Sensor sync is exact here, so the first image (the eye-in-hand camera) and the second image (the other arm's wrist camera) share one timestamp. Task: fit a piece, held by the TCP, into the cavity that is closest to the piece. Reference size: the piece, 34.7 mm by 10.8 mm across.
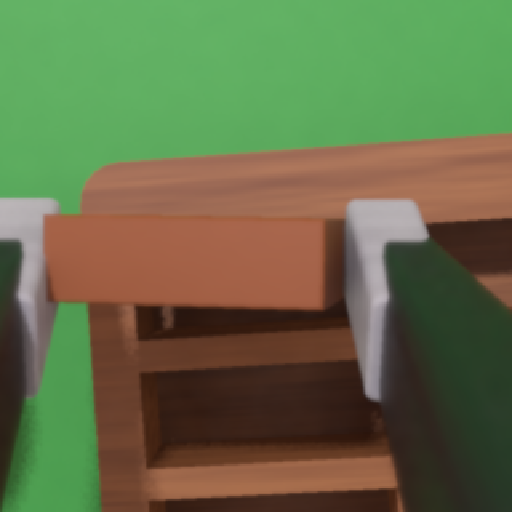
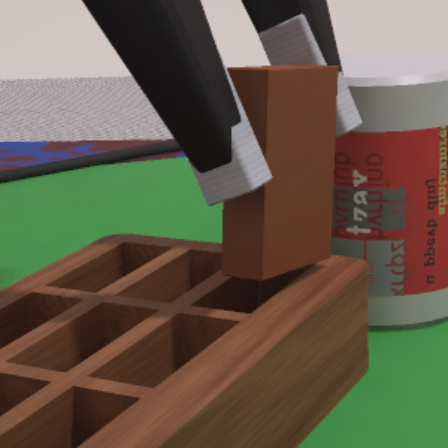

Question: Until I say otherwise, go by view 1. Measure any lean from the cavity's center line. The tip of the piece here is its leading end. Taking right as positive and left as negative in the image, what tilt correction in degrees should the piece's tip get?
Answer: -7.4°

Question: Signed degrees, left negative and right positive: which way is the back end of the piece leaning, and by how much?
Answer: -7.4°

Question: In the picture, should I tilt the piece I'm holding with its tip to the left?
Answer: Yes

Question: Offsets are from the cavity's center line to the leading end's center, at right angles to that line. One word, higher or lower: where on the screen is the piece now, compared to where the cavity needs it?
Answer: higher

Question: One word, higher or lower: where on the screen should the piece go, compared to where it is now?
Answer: lower

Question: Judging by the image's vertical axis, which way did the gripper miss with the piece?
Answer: Up

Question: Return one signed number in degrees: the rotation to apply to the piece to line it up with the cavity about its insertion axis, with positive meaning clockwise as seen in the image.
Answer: -4.9

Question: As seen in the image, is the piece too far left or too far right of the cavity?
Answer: Too far left

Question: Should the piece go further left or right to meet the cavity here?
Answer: right
